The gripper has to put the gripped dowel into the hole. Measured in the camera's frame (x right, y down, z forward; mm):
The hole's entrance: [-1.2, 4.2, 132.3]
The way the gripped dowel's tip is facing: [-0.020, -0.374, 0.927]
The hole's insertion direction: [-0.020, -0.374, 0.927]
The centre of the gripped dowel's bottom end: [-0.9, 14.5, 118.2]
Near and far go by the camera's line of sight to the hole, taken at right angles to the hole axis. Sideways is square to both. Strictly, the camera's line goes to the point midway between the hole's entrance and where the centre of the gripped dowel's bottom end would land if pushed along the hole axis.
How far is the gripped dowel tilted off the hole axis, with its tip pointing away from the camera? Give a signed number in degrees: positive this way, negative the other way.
0

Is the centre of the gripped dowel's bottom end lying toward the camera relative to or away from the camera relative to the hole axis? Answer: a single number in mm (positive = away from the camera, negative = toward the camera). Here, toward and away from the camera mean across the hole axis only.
4.2

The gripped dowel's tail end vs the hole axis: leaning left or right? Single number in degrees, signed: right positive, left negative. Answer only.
0
